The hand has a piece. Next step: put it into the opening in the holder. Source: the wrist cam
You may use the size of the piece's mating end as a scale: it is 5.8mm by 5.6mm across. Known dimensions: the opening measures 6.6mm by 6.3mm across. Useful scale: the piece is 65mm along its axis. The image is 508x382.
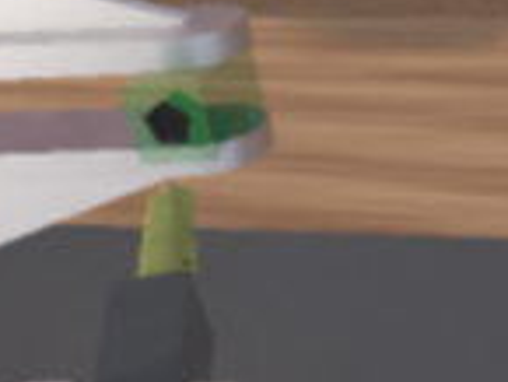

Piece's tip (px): [175, 200]
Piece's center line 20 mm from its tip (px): [165, 291]
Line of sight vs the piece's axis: 34 deg
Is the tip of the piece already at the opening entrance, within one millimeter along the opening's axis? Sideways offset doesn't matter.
No
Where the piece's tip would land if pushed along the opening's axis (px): [198, 173]
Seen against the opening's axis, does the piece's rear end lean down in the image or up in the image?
Down
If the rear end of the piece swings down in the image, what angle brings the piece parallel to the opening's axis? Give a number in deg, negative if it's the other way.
-11
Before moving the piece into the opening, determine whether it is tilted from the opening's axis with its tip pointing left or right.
Left
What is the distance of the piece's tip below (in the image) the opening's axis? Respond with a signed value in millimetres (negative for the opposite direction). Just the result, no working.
7.2
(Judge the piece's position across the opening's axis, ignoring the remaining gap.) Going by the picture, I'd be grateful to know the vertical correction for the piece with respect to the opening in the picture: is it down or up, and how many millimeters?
Up, 7.2 mm
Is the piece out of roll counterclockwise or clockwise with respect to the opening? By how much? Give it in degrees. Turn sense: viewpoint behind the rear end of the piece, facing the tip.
1 deg counterclockwise
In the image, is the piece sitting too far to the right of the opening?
Yes
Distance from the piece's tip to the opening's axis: 7.8 mm
